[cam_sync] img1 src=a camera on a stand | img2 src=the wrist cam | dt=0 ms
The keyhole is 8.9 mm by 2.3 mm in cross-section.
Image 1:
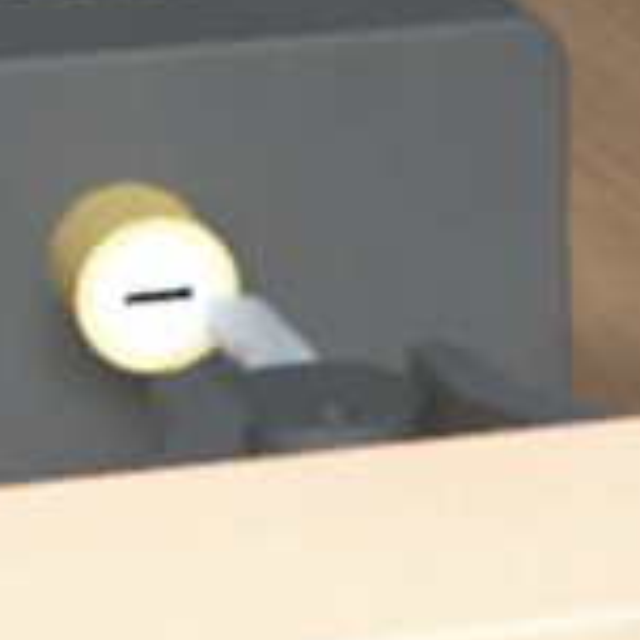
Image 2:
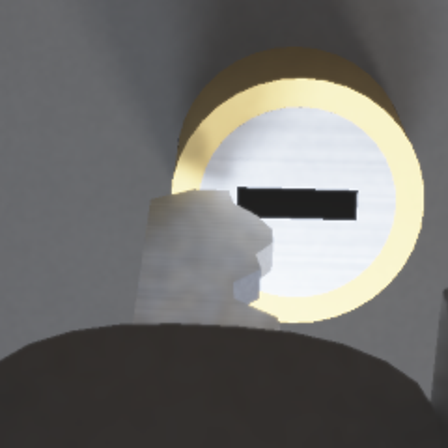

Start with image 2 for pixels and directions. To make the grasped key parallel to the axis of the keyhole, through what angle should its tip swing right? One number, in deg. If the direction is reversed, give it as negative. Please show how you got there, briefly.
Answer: Tip at (210, 202)
30 mm back along its center line: (205, 364)
If it were straight, that would be at (202, 342)
The difference has a component of 3.3 px right
At about 18.0 px/mm, that's 3.3 / 18.0 = 0.2 mm
Its back end leans asin(0.2 / 30) = 0° that way
=> 0
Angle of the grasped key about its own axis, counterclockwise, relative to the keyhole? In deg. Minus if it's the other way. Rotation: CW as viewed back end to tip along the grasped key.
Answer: -1
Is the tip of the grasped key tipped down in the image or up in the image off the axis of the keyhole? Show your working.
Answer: Tip at (210, 202)
30 mm back along its center line: (205, 364)
If it were straight, that would be at (202, 342)
The difference has a component of 22.6 px down in the image
At about 16.89 px/mm, that's 22.6 / 16.89 = 1.3 mm
Its back end leans asin(1.3 / 30) = 2° that way, so its tip points up in the image
=> up
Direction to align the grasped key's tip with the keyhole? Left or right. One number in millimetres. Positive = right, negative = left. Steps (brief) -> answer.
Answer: Tip at (210, 202), keyhole at (296, 203)
Gap along the axis ≈ 2.7 mm
Pushed straight in, it lands at (211, 193)
Its miss has a component of 85.8 px left
Scale that way ≈ 13.5 px/mm
Offset = 85.8 / 13.5 = 6.4 mm
=> 6.4
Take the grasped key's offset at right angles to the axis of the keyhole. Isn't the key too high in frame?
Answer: Yes
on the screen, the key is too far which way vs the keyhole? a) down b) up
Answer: b
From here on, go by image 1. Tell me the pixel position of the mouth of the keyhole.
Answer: (158, 296)
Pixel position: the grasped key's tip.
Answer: (218, 302)
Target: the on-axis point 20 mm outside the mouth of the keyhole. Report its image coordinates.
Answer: (206, 354)
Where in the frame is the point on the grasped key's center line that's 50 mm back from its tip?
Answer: (345, 438)
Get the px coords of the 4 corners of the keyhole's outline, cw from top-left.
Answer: (120, 290), (194, 282), (195, 301), (121, 309)
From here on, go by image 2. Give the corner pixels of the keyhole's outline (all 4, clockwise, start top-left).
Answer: (237, 186), (358, 190), (356, 220), (236, 217)
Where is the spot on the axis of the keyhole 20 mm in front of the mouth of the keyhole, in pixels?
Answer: (307, 285)
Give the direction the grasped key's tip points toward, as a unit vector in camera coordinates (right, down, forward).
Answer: [0.05, -0.37, 0.93]
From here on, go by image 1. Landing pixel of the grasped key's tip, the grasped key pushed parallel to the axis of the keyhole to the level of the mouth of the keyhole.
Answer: (211, 294)
